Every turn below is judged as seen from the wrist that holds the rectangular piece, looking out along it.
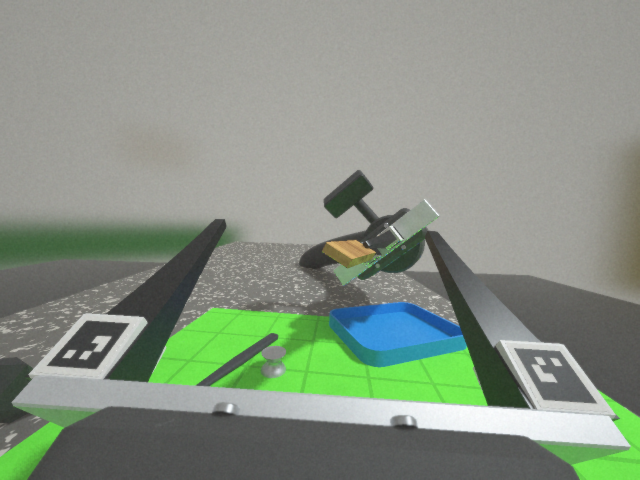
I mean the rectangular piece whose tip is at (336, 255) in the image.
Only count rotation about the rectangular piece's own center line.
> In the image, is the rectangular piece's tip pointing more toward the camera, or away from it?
Toward
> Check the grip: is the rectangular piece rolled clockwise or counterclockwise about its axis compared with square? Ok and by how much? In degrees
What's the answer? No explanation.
22.5° clockwise
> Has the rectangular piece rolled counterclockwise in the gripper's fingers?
No
